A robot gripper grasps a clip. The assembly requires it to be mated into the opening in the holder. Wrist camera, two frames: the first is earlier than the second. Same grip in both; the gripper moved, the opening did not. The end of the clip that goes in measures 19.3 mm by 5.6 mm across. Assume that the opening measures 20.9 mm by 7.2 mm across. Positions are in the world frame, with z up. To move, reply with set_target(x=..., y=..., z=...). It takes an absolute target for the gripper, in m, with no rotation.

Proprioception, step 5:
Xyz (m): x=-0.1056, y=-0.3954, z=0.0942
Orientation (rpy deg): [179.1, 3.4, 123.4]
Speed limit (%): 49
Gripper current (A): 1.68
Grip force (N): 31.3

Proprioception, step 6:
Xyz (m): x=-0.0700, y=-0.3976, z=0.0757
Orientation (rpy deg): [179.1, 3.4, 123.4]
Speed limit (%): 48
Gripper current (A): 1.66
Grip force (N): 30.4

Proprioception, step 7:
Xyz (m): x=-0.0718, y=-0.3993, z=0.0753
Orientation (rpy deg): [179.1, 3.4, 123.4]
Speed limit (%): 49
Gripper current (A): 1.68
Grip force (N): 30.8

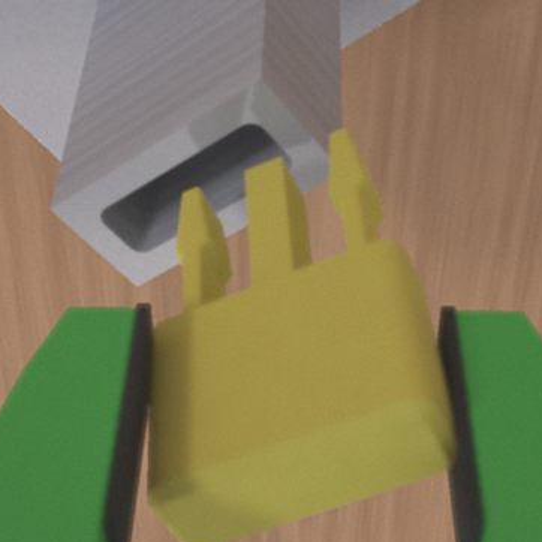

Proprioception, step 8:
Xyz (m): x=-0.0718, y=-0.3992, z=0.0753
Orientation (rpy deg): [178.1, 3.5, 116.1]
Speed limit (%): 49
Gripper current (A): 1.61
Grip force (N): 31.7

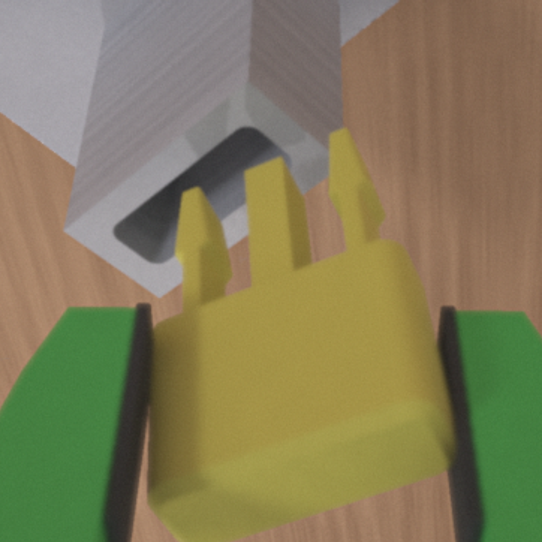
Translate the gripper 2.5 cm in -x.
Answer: set_target(x=-0.0968, y=-0.3992, z=0.0753)

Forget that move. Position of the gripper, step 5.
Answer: x=-0.1056, y=-0.3954, z=0.0942

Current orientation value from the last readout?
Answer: [178.1, 3.5, 116.1]
